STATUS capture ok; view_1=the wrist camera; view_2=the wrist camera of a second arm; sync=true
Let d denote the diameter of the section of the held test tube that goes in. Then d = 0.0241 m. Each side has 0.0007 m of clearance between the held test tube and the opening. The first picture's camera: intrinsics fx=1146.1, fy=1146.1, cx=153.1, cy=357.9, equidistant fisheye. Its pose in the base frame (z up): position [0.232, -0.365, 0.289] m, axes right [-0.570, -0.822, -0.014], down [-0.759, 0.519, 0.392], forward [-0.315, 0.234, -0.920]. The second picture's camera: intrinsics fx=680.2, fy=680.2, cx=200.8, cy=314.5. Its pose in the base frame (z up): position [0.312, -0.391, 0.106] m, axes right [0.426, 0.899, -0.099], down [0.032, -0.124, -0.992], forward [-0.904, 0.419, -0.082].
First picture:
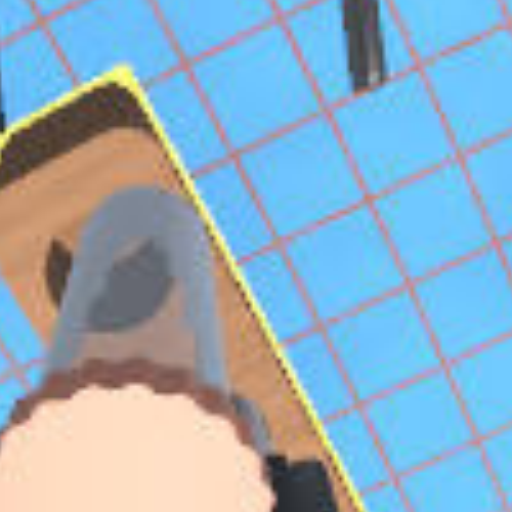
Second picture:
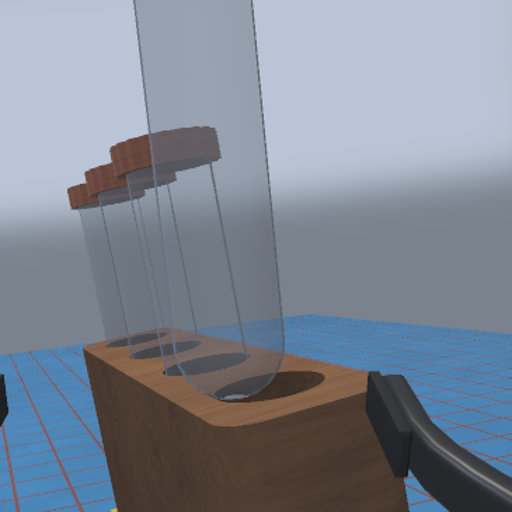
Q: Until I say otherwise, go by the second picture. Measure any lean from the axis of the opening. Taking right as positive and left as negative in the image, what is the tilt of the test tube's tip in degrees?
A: -5°
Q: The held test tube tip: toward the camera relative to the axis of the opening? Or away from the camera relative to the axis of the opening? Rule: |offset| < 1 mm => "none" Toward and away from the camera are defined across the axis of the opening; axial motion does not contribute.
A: Toward
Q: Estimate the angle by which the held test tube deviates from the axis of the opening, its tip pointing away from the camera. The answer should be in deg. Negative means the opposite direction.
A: 1
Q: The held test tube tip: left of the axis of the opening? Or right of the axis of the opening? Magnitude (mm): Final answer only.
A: Left, 8 mm
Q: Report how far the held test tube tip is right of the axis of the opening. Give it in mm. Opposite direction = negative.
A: -8
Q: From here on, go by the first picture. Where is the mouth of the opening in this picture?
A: (109, 272)
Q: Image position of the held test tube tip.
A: (145, 234)
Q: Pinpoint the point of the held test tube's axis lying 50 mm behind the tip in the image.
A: (139, 315)
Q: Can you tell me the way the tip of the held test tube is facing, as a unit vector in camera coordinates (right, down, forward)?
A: [0.01, -0.35, 0.94]
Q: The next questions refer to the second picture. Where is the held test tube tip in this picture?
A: (234, 397)
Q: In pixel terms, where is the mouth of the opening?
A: (268, 385)
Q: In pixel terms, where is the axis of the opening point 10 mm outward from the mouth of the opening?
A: (261, 343)
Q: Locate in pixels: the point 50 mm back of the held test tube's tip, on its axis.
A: (210, 165)
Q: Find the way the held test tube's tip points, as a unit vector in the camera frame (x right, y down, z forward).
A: [0.11, 0.99, 0.13]
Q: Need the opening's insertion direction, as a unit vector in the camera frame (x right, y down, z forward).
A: [0.19, 0.98, 0.11]
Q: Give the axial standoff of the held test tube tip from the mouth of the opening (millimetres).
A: 0 mm
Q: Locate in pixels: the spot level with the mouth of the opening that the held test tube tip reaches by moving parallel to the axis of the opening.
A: (234, 398)
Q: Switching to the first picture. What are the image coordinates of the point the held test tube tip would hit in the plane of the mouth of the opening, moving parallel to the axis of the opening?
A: (145, 234)
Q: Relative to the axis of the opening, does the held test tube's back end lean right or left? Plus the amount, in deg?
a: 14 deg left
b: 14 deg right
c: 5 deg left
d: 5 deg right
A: c
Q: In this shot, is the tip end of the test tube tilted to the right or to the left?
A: It's tilted to the right.
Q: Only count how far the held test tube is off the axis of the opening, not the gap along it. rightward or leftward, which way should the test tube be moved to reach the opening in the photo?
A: leftward
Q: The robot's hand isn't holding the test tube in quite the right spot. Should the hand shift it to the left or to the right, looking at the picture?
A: It should shift it to the left.
